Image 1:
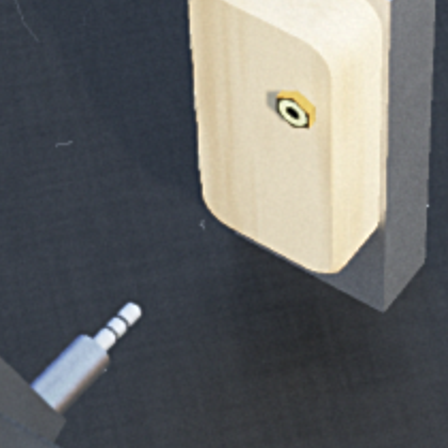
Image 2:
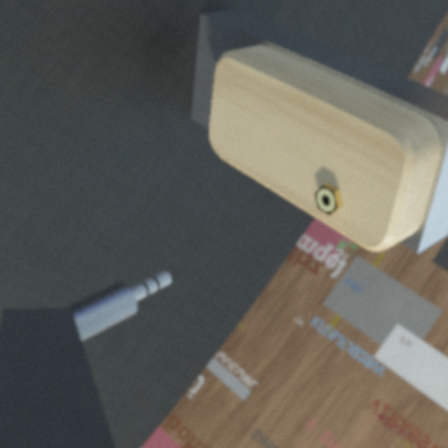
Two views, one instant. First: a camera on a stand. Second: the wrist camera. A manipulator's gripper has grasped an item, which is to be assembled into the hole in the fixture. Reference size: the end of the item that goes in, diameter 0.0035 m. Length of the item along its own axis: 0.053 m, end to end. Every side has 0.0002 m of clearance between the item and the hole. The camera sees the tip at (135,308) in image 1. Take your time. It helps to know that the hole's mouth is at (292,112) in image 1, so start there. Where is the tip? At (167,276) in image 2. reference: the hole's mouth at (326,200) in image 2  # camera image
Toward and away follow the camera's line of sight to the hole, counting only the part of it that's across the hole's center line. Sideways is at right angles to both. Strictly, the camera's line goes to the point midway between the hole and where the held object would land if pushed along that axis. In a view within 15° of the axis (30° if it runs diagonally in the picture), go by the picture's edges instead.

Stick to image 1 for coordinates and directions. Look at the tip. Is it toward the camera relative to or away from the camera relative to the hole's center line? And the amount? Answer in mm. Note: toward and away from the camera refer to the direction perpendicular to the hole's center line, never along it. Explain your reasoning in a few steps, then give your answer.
Image 1: tip at (135,308), hole at (292,112)
Image 2: tip at (167,276), hole at (326,200)
Let g be the gap along the axis, d the offset away from image 1's camera, and s the offset to the right in image 1
s ≈ 2.7 mm
In image 1 it looks 50.1 mm out along the axis: 0.85 g + 0.53 d = 50.1
In image 2 it looks 2.3 mm across the axis (down is positive): -0.94 d + 0.33 s = 2.3
Solving: g = 59.9 mm, d = -1.5 mm
So: toward, 1.5 mm

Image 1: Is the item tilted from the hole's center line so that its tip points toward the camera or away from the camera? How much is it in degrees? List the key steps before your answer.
Tip at (135,308)
20 mm back along its center line: (73,371)
If it were straight, that would be at (73,377)
The difference has a component of 3.9 px toward the camera
At about 2.13 px/mm, that's 3.9 / 2.13 = 1.8 mm
Its rear end leans asin(1.8 / 20) = 5° that way, so its tip points away from the camera
So: away, 5°
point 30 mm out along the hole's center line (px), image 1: (210,204)
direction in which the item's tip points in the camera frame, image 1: [0.51, -0.57, 0.64]
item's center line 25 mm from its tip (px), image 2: (88,316)
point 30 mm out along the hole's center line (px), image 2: (255,230)
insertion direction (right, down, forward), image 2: [0.83, -0.22, 0.51]
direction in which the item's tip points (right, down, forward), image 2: [0.77, -0.26, 0.58]
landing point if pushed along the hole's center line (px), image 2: (324,209)
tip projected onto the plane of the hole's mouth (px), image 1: (304,118)

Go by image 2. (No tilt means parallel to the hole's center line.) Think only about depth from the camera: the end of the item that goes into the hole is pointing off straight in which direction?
Away from the camera

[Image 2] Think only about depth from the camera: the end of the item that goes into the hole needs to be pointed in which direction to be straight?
Toward the camera

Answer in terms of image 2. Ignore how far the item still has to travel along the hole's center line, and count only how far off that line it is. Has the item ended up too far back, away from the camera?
Yes
